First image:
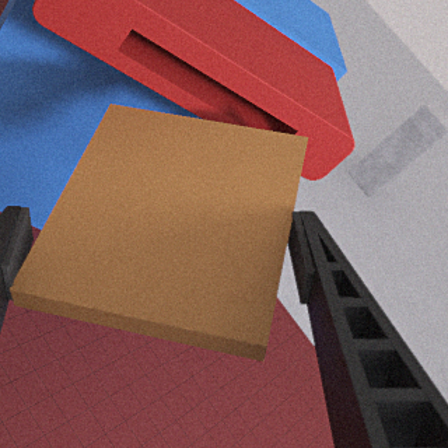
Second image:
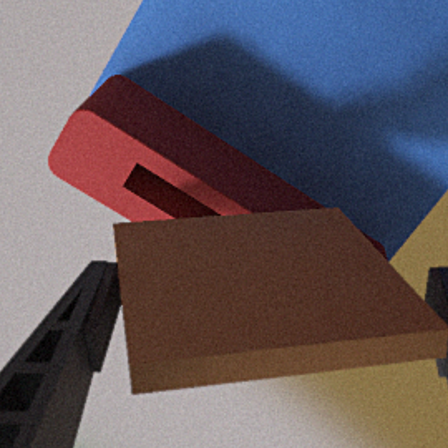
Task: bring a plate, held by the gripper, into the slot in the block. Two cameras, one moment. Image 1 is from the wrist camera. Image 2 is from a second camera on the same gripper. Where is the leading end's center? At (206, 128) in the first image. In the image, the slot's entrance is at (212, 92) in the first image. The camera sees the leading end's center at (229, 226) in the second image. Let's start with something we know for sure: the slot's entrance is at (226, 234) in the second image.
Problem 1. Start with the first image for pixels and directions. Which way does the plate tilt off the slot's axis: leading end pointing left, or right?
Right
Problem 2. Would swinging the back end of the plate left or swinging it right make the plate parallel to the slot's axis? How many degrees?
Right, 14.3°
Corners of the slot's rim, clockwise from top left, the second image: (136, 162), (324, 279), (308, 300), (122, 186)
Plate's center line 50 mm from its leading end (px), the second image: (266, 300)
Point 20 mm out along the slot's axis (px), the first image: (214, 130)
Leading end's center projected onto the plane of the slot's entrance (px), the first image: (206, 110)
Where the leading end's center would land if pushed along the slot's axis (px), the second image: (231, 213)
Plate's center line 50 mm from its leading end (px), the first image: (165, 241)
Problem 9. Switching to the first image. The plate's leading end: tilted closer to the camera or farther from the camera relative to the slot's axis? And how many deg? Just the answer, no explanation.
Closer, 1.2°
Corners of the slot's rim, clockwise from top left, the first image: (132, 28), (298, 131), (281, 147), (117, 50)
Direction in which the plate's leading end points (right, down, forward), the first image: [0.25, -0.72, 0.65]
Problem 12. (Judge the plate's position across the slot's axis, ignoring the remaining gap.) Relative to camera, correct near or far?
Near
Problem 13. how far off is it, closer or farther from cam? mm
farther, 6.6 mm
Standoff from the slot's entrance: 10.0 mm
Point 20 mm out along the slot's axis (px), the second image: (220, 262)
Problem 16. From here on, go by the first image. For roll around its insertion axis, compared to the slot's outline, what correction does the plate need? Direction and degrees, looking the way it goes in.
Clockwise 33.4°
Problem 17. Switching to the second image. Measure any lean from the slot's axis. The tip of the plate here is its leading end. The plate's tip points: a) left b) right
a
